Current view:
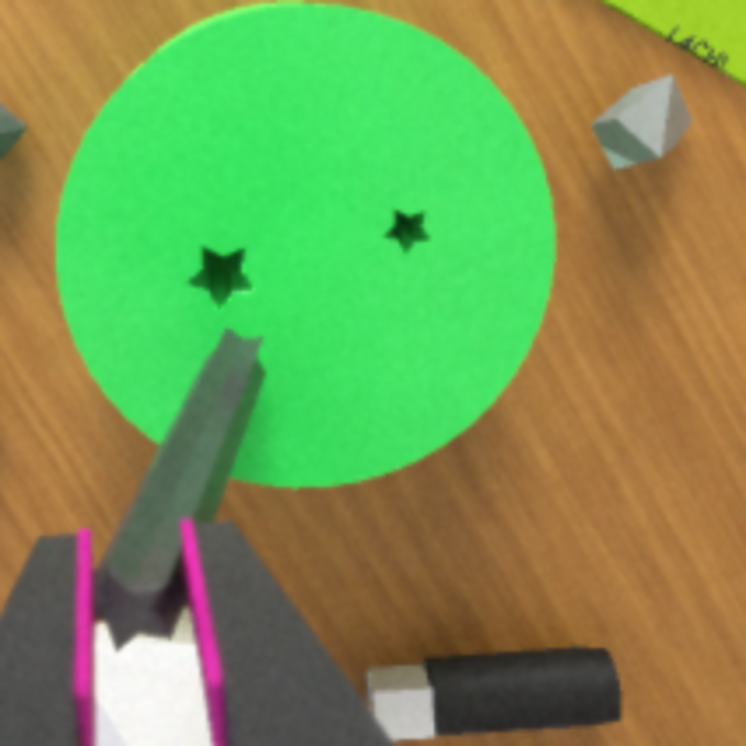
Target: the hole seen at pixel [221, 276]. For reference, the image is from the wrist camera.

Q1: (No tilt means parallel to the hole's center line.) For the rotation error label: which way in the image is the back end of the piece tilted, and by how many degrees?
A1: Left, 9°
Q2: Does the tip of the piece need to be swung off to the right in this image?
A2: No.
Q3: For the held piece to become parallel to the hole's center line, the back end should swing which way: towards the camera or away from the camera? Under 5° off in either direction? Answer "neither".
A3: neither
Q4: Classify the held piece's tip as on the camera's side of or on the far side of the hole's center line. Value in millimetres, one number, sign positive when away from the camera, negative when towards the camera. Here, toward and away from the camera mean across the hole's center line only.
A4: 13.9
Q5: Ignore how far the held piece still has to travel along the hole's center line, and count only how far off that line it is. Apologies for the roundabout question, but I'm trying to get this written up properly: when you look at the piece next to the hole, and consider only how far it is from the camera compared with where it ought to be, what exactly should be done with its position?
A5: Move it closer to the camera
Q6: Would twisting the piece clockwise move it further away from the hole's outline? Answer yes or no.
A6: Yes
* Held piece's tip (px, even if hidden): (239, 354)
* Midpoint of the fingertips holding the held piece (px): (137, 555)
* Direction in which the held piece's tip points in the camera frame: [0.24, -0.24, 0.94]
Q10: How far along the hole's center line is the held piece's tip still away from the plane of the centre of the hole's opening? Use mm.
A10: Can't tell exactly from nearly end-on: roughly 0 to 15 mm. A look from the side would settle it.
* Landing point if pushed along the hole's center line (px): (239, 350)
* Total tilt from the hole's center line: 9°
